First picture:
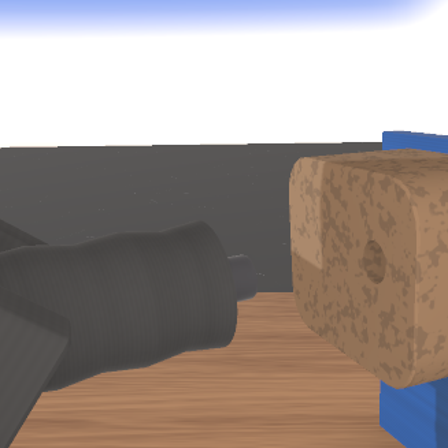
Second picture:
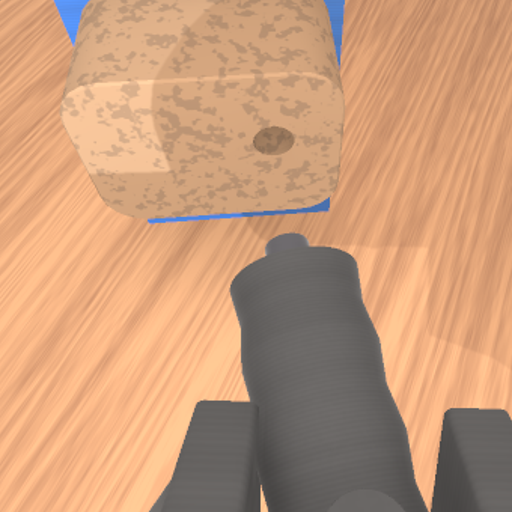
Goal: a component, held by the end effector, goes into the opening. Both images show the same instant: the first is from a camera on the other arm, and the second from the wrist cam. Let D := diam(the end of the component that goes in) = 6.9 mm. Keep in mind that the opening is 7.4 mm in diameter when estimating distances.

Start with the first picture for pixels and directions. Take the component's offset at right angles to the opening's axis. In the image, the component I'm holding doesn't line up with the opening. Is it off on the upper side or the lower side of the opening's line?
upper
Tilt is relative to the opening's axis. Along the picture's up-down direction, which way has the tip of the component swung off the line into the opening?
Upward
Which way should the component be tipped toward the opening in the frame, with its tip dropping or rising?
dropping
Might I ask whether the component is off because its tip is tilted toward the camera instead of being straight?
No
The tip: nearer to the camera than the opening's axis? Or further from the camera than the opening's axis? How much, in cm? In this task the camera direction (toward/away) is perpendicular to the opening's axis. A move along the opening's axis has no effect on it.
0.1 cm nearer
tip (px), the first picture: [247, 276]
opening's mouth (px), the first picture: [374, 262]
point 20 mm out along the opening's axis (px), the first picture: [263, 280]
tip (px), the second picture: [286, 245]
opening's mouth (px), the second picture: [273, 141]
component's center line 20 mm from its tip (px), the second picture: [314, 369]
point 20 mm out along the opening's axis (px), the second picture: [280, 234]
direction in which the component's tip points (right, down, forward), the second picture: [-0.20, -0.83, 0.53]
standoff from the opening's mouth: 2.3 cm
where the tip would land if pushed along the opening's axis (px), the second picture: [277, 136]
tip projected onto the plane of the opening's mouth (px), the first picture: [376, 255]
